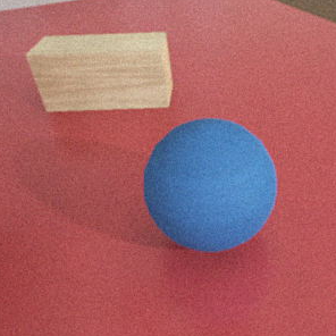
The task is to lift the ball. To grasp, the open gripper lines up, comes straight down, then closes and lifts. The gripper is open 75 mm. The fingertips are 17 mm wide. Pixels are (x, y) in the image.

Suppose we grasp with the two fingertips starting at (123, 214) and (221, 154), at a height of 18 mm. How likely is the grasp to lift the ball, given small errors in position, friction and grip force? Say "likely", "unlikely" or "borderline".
borderline
